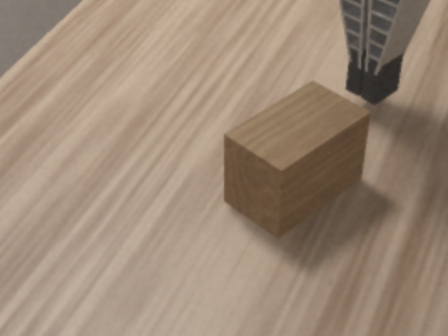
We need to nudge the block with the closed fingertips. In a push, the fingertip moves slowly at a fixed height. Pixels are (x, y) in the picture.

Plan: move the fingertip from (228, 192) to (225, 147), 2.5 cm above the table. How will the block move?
It slides, and turns clockwise by about 25° (seen from above).

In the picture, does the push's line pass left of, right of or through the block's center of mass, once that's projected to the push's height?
Left of it
